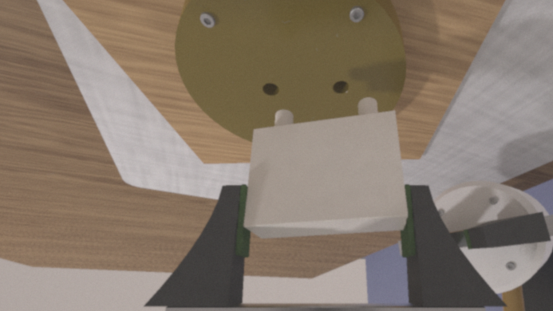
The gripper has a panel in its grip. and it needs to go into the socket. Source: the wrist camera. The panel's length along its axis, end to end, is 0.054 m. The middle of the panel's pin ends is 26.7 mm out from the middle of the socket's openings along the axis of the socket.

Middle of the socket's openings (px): (306, 88)
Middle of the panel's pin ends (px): (324, 109)
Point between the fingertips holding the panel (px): (325, 188)
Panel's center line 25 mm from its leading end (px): (325, 158)
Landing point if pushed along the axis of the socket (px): (324, 63)
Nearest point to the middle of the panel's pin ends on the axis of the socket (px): (304, 131)
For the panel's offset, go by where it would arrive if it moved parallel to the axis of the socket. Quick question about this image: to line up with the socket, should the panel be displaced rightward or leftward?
It should be displaced leftward.
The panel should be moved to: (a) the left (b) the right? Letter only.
a
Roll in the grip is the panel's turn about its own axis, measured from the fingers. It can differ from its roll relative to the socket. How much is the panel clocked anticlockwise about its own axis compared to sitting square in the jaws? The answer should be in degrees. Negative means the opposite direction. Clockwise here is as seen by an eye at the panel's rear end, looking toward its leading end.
11
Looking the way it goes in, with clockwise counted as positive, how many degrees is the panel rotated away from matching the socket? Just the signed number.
-9
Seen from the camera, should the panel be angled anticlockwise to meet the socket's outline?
No
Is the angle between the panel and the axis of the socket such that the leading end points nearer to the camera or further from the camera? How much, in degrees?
0 degrees
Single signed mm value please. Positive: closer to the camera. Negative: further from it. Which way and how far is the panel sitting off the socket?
16
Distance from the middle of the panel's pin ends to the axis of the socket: 18 mm
